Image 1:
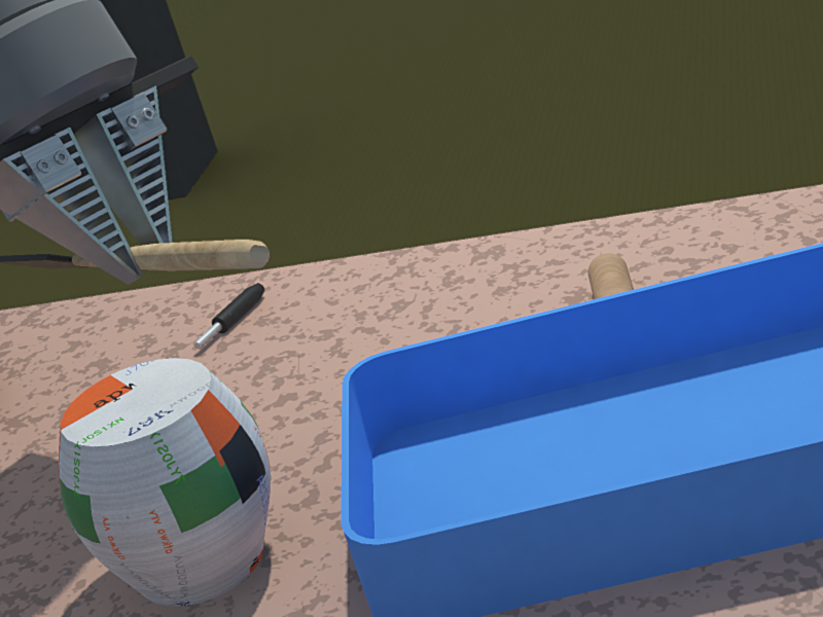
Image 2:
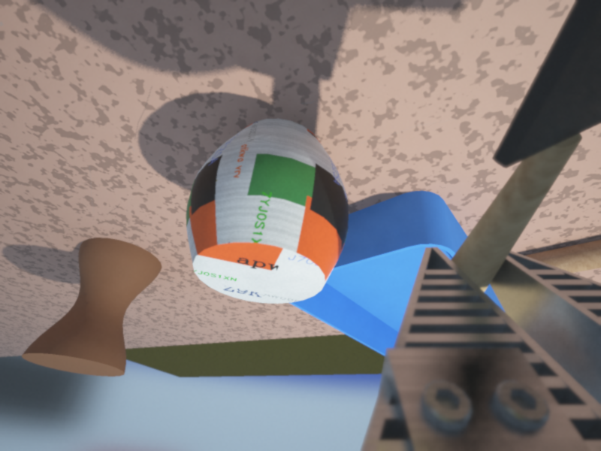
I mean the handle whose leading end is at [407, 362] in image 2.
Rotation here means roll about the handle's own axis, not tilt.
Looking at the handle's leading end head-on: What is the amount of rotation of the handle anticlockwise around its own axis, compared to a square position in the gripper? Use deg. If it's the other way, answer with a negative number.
-30

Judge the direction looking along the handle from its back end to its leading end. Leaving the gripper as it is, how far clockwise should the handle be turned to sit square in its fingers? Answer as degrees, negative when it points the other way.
30

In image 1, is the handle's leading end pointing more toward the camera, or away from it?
toward
